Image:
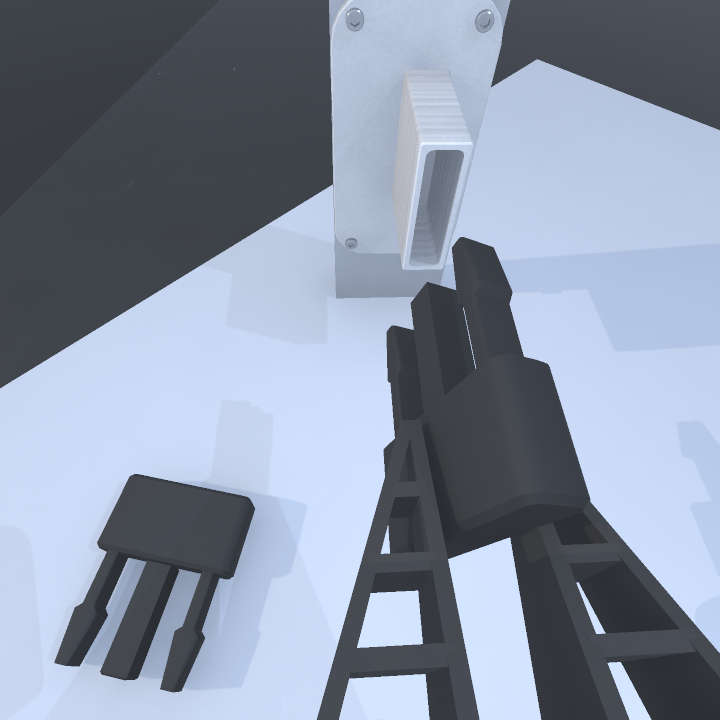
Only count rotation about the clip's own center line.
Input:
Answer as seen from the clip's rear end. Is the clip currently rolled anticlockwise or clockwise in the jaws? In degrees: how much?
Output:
22° clockwise
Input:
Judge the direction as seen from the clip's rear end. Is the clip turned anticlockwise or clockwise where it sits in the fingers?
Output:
clockwise
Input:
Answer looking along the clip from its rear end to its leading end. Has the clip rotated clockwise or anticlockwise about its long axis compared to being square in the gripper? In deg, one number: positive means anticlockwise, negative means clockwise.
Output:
-22
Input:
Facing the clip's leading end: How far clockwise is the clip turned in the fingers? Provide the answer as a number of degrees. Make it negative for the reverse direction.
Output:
-22
